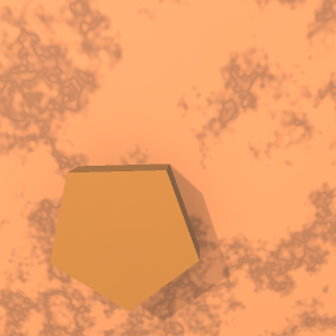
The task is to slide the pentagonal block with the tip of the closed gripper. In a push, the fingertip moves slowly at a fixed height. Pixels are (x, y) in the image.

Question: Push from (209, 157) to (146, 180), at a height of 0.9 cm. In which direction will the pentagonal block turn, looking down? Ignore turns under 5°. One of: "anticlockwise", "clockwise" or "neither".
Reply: anticlockwise
